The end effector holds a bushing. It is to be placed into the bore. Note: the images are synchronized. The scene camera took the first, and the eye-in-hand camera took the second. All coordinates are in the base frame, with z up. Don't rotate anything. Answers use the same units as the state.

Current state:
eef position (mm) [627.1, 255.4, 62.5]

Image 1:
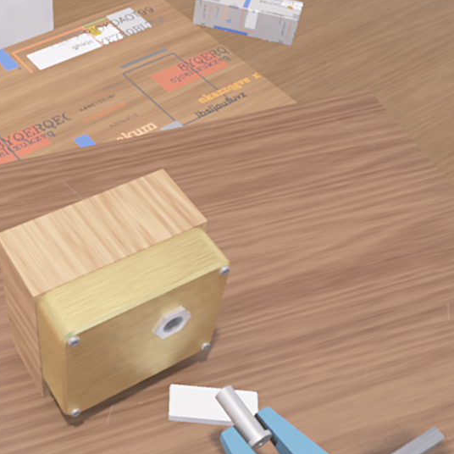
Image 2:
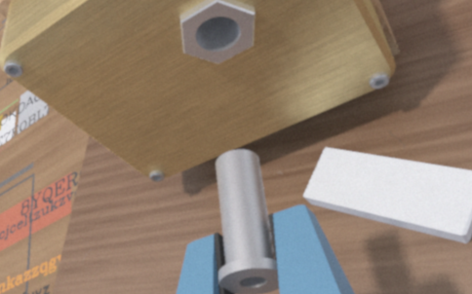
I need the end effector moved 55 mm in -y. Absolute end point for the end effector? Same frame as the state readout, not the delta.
[627.1, 200.4, 62.5]
